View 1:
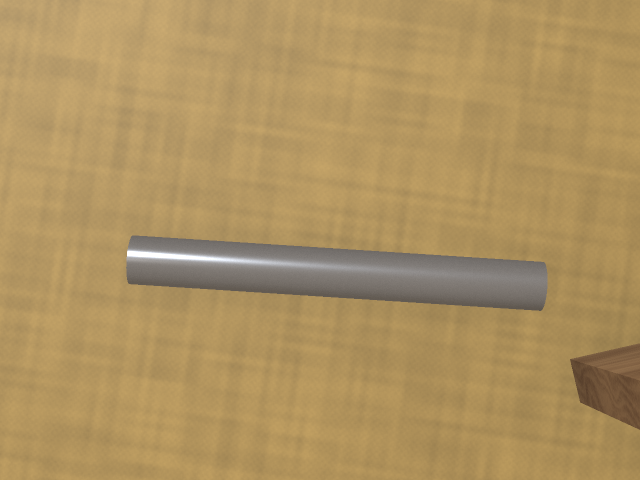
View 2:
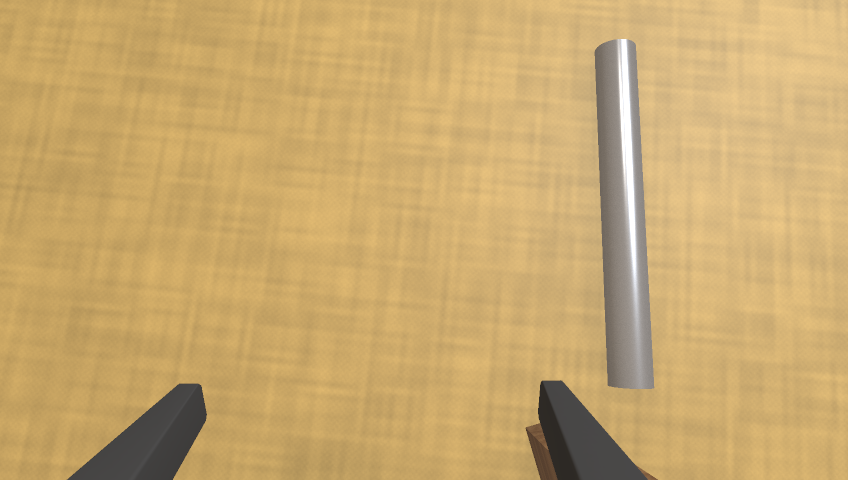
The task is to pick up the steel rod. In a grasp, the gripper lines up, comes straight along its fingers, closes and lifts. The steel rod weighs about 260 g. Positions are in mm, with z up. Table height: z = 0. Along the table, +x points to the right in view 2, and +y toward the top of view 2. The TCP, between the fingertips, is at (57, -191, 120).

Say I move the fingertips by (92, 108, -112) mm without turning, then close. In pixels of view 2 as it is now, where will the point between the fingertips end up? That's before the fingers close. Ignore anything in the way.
(611, 105)

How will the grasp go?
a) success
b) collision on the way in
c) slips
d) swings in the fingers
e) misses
a

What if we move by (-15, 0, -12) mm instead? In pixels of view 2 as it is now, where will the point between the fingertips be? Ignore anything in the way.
(304, 390)

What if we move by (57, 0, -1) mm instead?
(673, 397)

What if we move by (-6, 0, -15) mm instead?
(352, 389)

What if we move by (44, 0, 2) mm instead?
(611, 400)

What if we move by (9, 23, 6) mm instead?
(421, 276)

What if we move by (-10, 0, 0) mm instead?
(320, 398)

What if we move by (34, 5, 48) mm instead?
(666, 416)
